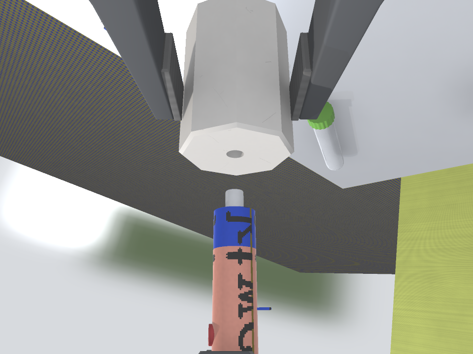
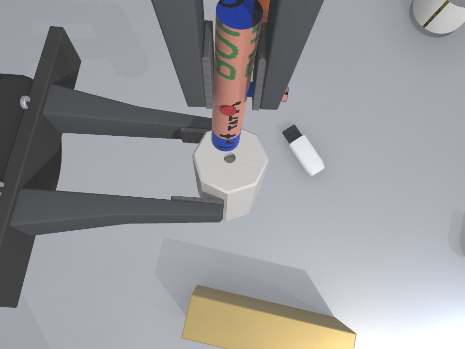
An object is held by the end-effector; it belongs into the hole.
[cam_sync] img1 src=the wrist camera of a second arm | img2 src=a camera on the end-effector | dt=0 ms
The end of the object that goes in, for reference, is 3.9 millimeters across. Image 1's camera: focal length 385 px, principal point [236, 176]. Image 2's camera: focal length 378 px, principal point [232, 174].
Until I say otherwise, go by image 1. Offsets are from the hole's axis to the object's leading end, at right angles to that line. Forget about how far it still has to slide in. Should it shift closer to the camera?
No
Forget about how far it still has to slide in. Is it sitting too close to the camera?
Yes
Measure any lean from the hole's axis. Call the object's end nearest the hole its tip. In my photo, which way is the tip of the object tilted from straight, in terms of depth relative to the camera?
Toward the camera
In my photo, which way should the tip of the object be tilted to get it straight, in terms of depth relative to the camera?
Away from the camera
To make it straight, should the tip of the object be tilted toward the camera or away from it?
The tip should be tilted 2.1° away from the camera.
